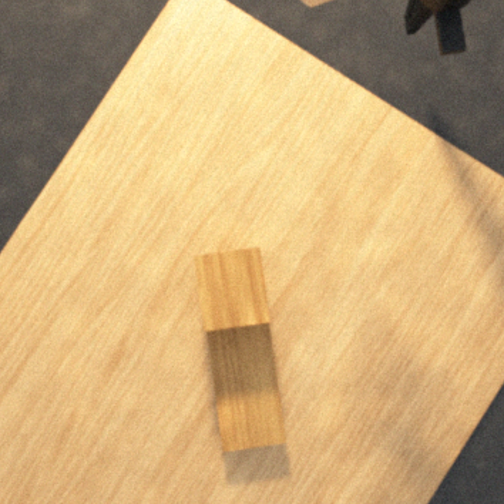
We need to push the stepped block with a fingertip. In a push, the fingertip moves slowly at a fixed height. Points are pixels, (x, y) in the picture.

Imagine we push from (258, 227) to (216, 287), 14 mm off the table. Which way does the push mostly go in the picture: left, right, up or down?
down

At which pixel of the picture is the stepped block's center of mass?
(237, 325)

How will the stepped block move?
It slides, and turns counterclockwise by about 10° (seen from above).
